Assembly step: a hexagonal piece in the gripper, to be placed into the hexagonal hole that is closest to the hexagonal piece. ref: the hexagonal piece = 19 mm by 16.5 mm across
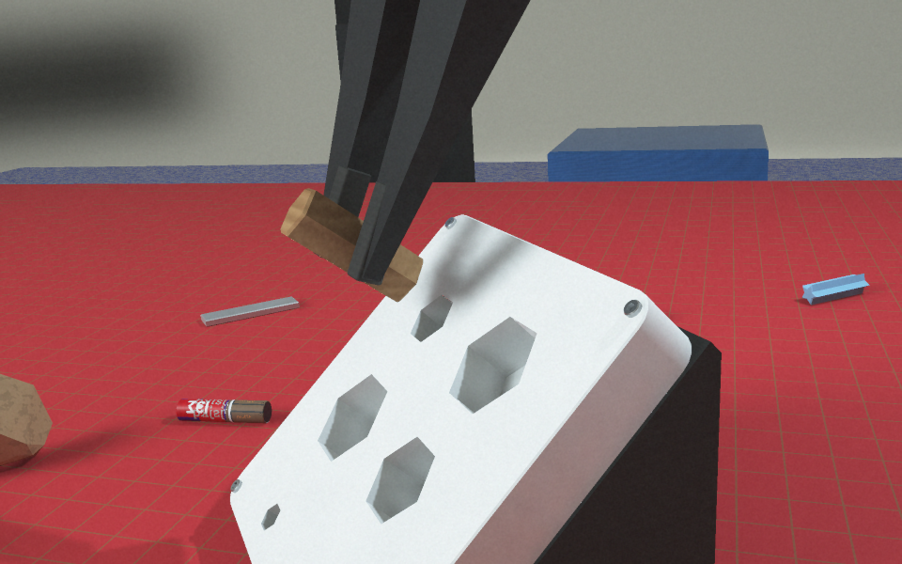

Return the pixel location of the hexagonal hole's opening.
x=431, y=318
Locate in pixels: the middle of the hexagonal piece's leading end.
x=407, y=279
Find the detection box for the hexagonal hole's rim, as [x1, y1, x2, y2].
[411, 295, 451, 341]
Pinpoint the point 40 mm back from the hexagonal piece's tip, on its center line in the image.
x=306, y=217
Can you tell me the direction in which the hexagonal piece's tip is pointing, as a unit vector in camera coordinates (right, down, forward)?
[0.76, 0.49, 0.43]
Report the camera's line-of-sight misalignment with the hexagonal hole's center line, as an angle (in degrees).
62°
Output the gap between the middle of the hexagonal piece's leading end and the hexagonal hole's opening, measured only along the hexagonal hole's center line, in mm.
13.1 mm
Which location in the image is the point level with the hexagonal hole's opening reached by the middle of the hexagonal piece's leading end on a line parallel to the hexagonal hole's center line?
x=434, y=302
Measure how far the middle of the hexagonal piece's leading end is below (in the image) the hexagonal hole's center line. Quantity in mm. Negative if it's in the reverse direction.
-4.7
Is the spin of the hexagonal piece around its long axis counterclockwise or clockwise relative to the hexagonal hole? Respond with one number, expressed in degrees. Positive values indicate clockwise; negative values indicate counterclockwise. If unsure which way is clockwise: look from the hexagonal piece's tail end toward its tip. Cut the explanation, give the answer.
-3
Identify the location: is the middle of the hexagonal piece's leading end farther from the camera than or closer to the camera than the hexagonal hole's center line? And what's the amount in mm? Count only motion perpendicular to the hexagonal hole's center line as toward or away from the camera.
Farther, 5.7 mm
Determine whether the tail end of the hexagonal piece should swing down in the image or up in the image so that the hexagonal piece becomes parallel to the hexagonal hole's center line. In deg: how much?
Up, 8°
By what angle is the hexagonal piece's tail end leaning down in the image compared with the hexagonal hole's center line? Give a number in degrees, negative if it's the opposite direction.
8
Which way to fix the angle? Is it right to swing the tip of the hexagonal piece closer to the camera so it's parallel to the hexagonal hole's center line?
No
